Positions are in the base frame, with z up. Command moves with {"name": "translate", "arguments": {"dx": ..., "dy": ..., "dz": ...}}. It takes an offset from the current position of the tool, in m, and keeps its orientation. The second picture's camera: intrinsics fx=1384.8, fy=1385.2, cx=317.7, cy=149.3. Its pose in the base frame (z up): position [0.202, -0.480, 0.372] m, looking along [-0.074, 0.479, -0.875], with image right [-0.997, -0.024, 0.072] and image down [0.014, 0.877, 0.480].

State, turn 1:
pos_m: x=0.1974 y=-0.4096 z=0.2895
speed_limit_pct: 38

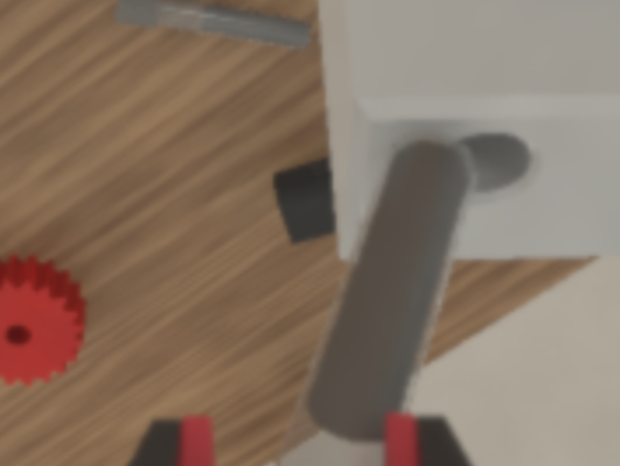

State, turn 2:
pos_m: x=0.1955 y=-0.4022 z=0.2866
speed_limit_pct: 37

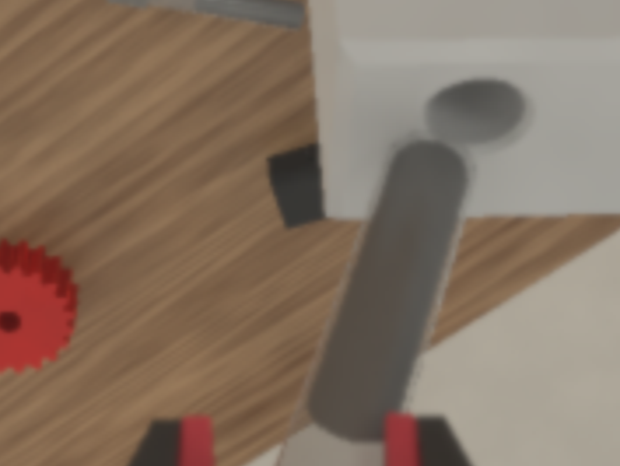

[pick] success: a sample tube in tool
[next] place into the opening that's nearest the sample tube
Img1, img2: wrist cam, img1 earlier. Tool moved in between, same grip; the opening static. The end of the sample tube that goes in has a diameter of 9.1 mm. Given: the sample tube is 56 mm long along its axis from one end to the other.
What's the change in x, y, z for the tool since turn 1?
x=-0.0019 y=0.0074 z=-0.0029

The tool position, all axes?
x=0.1955 y=-0.4022 z=0.2866
